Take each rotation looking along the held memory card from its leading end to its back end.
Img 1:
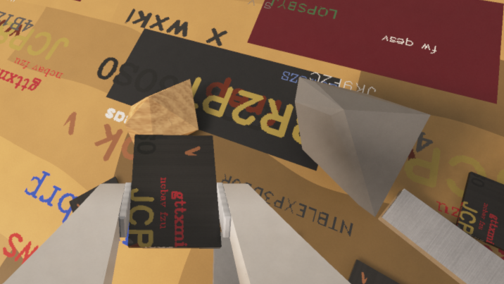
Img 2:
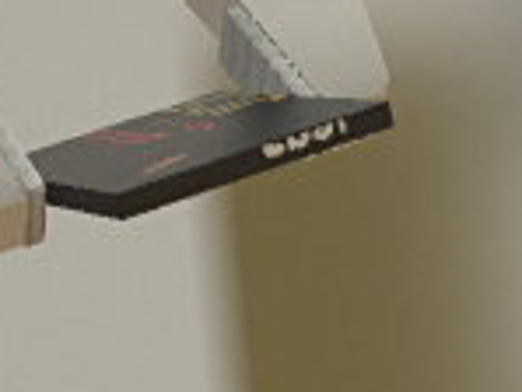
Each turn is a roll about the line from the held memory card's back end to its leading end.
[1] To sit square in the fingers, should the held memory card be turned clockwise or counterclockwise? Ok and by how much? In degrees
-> Clockwise, 1.8 degrees
